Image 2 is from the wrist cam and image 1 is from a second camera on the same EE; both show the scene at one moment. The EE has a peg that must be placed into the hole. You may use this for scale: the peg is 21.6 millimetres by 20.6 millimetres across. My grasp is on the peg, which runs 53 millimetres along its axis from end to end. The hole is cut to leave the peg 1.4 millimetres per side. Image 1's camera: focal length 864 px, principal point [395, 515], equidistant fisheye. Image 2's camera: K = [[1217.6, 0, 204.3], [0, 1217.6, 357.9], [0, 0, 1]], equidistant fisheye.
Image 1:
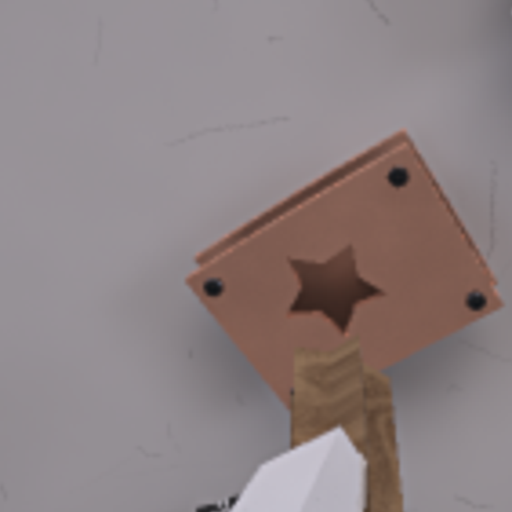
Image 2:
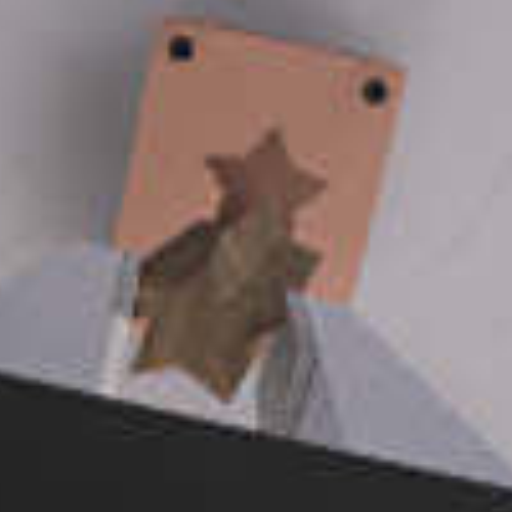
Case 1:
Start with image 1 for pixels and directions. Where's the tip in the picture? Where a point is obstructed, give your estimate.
[336, 370]
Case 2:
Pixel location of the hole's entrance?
[331, 290]
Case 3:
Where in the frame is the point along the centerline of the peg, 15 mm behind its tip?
[337, 419]
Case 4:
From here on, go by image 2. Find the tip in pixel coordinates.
[256, 256]
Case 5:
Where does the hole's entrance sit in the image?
[262, 190]
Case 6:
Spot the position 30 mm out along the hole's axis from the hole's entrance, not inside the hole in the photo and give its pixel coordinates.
[260, 220]
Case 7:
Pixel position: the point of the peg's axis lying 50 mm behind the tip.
[197, 321]
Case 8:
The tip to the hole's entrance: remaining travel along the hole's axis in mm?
43.0 mm
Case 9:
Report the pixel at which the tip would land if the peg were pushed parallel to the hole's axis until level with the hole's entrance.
[260, 207]
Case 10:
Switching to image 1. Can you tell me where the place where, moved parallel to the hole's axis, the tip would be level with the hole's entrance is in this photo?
[341, 283]
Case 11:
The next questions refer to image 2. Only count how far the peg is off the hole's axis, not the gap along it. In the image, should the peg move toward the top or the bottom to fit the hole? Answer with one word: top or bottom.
top
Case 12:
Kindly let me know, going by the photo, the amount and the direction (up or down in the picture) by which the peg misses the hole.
Down, 3.4 mm
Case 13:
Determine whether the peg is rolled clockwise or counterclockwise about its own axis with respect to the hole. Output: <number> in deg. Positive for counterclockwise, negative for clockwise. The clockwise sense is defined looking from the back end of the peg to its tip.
-2
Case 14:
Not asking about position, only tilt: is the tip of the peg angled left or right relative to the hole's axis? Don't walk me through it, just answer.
right
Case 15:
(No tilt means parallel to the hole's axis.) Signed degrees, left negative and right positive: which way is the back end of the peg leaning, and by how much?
-8°
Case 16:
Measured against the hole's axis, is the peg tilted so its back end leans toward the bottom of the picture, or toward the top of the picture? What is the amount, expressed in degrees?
up, 4°
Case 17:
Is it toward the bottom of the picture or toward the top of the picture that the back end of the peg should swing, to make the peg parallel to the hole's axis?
down
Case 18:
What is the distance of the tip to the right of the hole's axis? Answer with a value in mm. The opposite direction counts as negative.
-0.3
